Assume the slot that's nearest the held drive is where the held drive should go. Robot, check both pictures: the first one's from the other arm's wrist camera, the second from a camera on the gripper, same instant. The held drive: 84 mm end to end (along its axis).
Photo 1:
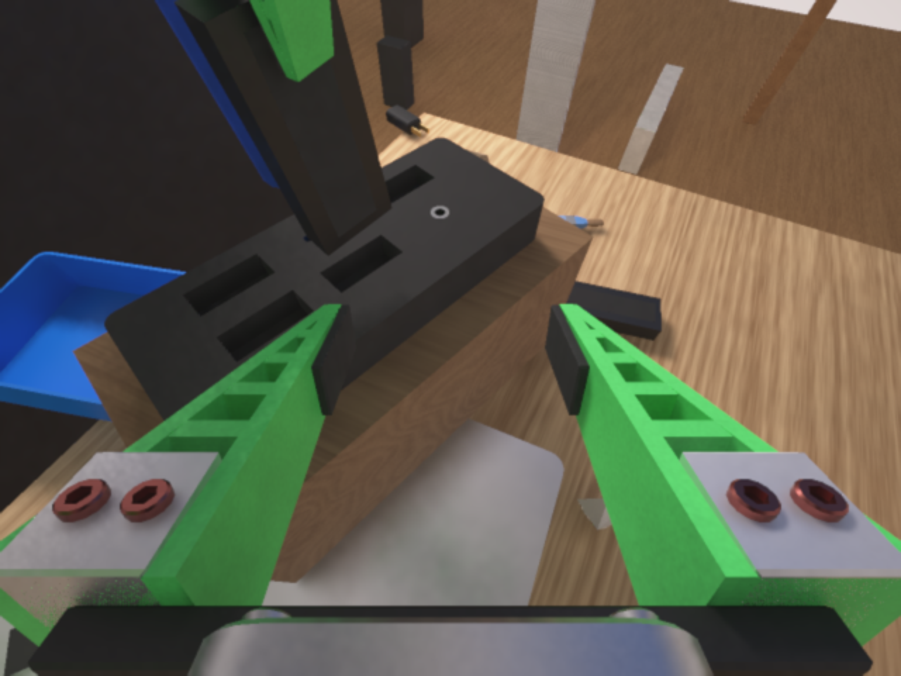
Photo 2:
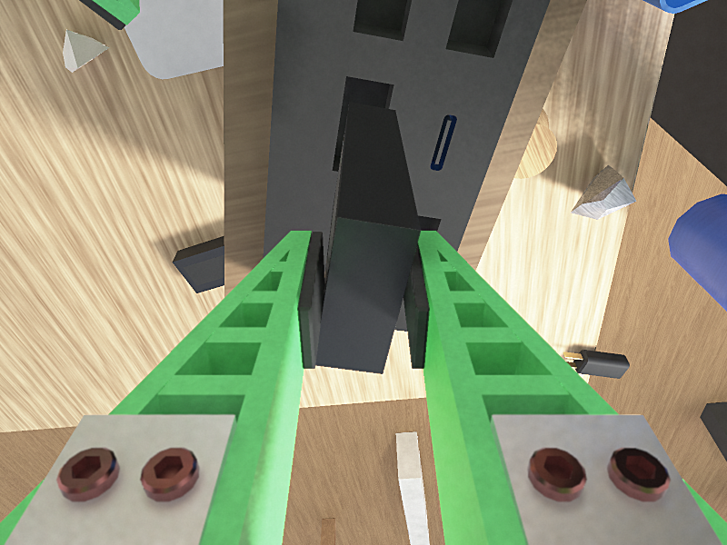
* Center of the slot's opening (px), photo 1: (362, 262)
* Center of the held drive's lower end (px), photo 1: (350, 222)
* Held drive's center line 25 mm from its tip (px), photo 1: (331, 176)
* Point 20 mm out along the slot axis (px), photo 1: (354, 230)
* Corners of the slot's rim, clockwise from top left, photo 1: (319, 272), (381, 234), (403, 252), (341, 293)
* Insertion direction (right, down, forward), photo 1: [-0.01, 0.54, 0.84]
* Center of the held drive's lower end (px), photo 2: (362, 158)
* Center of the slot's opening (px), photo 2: (361, 130)
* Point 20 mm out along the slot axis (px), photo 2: (361, 154)
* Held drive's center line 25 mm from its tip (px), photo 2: (362, 187)
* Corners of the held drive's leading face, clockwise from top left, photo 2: (349, 101), (395, 110), (375, 209), (333, 202)
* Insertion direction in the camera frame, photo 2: [0.00, -0.64, 0.77]
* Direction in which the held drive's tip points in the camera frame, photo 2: [0.00, -0.53, 0.85]
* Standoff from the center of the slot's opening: 24.6 mm
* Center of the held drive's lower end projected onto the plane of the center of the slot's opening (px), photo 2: (363, 128)
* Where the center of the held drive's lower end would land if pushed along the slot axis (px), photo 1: (360, 262)

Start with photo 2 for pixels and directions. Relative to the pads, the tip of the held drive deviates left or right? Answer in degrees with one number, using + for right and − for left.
0

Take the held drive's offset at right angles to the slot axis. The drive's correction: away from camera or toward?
Away from the camera.

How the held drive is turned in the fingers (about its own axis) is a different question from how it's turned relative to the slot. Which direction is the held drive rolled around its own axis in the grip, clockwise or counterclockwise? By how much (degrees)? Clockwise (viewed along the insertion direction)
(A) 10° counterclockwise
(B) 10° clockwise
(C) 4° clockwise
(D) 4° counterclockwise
B

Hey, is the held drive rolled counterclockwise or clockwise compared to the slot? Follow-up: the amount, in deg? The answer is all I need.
0°

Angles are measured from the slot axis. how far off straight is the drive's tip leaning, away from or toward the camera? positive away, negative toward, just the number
+7°

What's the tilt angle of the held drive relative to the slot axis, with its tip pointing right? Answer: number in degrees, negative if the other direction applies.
0

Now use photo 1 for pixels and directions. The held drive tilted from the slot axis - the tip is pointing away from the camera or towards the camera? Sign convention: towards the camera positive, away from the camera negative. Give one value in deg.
-4

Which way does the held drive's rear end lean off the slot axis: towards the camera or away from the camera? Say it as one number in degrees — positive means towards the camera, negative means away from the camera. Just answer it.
4
